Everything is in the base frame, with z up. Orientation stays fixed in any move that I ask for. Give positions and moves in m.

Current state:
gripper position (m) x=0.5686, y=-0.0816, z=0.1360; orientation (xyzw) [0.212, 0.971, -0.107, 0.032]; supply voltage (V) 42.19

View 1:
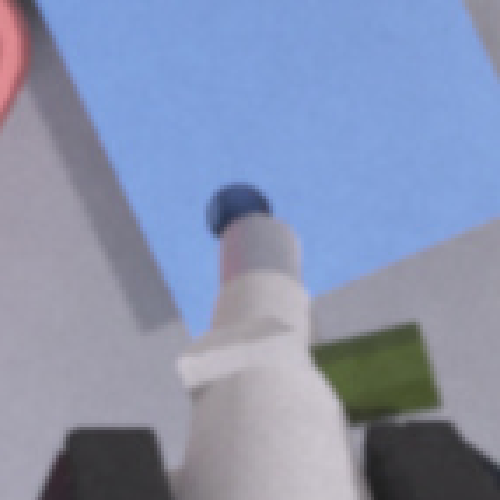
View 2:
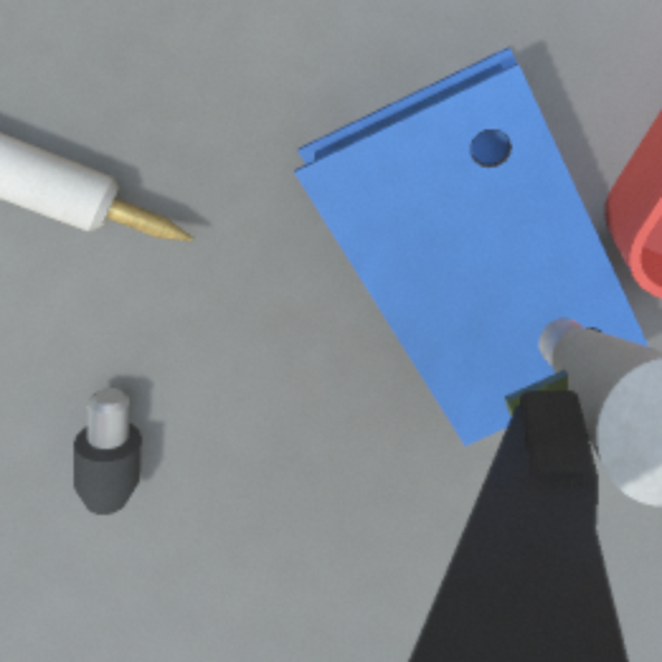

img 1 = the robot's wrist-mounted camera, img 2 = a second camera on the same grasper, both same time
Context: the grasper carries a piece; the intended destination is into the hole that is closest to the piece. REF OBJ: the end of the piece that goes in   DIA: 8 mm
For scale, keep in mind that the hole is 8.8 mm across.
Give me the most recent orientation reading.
[0.212, 0.971, -0.107, 0.032]
